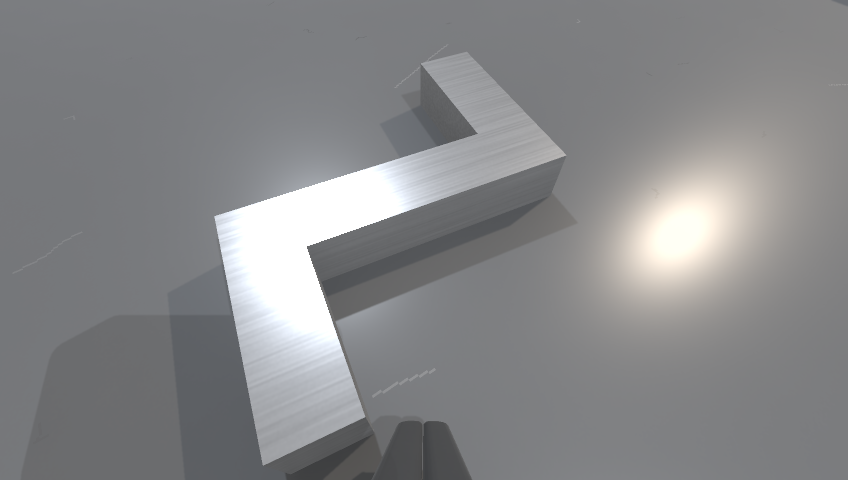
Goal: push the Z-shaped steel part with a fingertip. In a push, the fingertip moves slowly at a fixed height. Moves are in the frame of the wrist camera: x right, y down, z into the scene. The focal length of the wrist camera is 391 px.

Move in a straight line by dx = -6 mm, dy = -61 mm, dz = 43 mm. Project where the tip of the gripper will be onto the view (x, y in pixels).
(405, 182)

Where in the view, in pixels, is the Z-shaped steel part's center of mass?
(402, 204)

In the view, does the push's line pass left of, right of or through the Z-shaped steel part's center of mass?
Through it

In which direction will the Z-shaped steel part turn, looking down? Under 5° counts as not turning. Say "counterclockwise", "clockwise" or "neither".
neither

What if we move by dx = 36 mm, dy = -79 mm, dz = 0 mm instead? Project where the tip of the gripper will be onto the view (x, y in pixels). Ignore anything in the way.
(586, 73)

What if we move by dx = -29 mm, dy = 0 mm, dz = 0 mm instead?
(287, 433)
